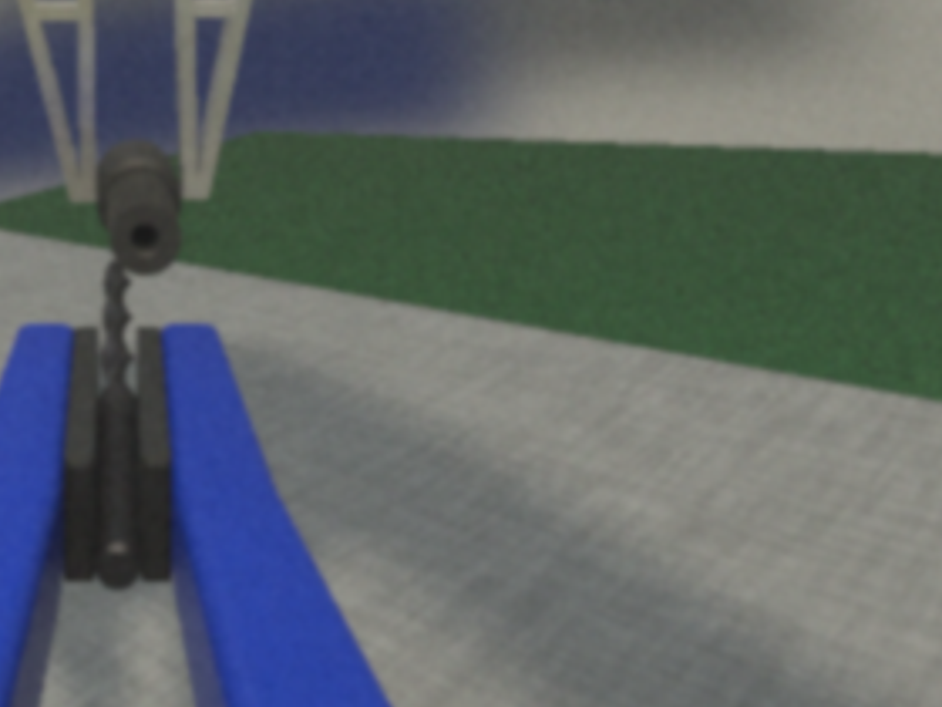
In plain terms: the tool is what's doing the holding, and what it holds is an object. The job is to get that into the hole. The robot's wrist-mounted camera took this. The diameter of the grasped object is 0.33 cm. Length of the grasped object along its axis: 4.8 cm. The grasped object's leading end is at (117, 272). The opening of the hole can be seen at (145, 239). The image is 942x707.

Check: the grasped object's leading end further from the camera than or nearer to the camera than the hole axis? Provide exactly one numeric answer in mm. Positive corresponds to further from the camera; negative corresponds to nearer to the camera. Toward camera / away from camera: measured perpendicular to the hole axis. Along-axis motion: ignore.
-1
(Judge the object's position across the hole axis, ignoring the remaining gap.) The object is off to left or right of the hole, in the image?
Left
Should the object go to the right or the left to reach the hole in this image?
The right
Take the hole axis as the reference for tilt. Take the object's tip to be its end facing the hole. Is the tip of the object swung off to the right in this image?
Yes.
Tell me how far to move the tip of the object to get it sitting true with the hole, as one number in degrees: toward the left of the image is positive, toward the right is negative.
2°
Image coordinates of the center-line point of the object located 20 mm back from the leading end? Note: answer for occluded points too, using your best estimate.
(117, 360)
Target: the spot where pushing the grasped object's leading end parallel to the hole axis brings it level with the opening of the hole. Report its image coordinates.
(114, 240)
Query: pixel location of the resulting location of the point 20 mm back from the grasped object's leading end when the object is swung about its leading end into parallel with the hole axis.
(126, 357)
